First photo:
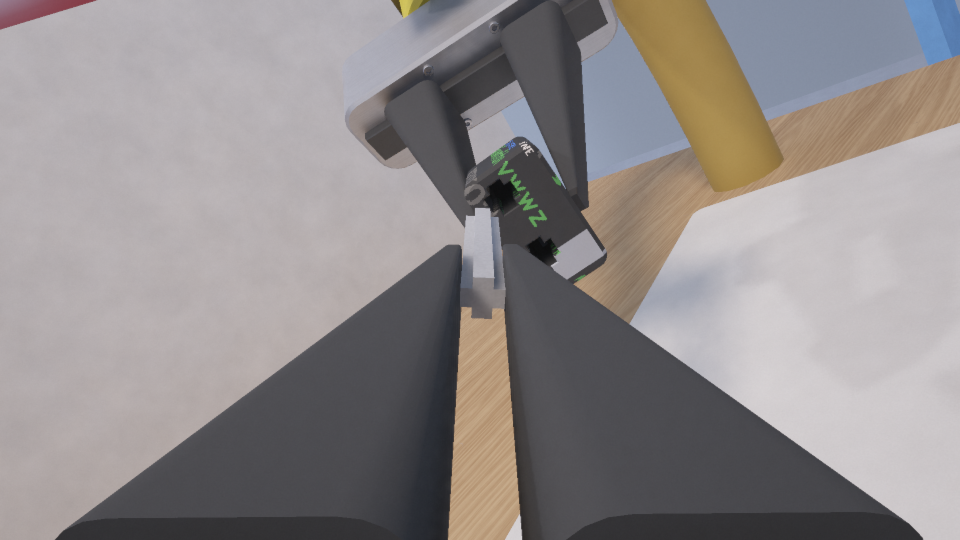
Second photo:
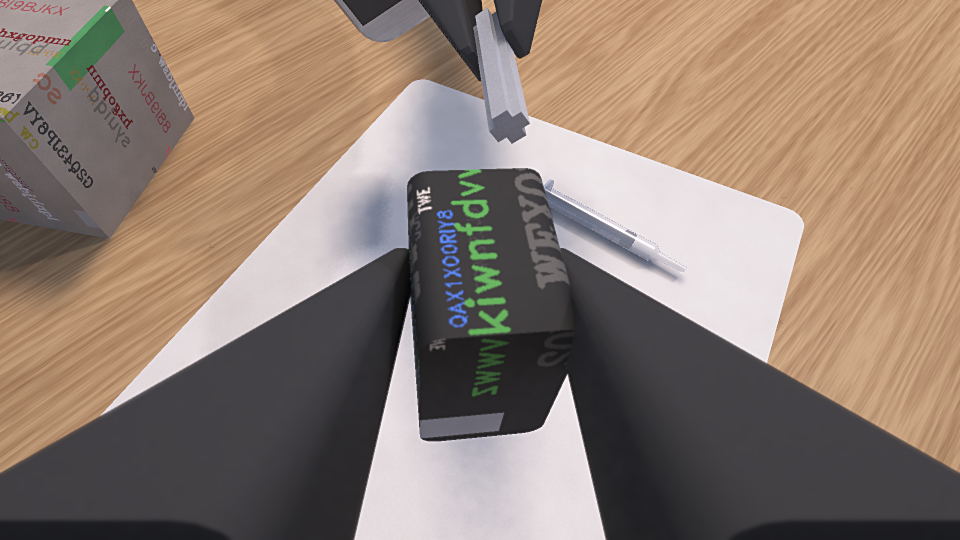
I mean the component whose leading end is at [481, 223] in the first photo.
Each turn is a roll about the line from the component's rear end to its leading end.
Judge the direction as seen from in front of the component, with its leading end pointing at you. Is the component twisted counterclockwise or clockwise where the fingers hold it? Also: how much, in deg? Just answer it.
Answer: 3° counterclockwise

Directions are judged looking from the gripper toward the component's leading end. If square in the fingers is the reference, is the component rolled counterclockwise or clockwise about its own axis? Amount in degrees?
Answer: 3° clockwise

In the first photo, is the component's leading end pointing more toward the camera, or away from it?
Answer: Away
